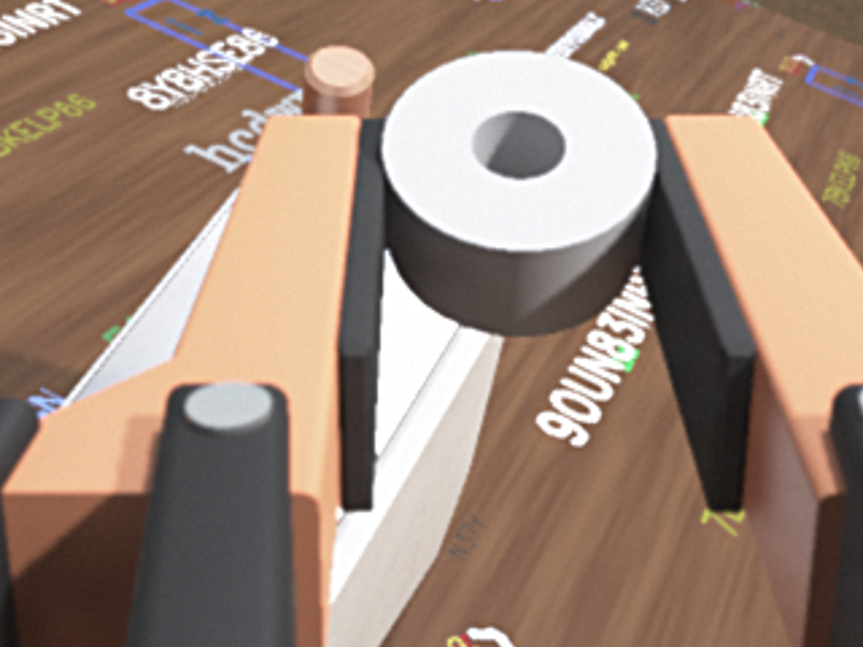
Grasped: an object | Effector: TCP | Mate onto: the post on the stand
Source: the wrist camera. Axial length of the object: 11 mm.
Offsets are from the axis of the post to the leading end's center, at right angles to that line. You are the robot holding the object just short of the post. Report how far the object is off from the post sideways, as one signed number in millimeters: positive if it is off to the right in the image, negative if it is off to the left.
+18.3 mm
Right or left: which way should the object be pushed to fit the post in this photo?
It should be pushed to the left.
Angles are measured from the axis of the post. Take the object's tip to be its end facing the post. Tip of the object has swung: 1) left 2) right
2
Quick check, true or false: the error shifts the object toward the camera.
True
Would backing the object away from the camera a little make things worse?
No
